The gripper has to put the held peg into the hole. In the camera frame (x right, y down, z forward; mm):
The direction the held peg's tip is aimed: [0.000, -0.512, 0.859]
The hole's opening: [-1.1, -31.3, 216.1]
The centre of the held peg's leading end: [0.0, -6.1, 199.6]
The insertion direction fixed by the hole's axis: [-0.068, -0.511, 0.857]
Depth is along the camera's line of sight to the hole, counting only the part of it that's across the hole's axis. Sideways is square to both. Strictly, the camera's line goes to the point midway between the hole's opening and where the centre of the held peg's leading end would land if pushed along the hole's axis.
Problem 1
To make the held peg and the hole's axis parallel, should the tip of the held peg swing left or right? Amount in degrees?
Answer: left, 4 degrees
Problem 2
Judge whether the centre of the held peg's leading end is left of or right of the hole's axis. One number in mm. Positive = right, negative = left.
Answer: -3
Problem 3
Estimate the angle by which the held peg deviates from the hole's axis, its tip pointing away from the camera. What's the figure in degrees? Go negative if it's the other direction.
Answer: 1
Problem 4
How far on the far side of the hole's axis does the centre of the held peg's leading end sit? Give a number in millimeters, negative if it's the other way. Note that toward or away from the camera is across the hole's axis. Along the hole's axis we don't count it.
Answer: 13
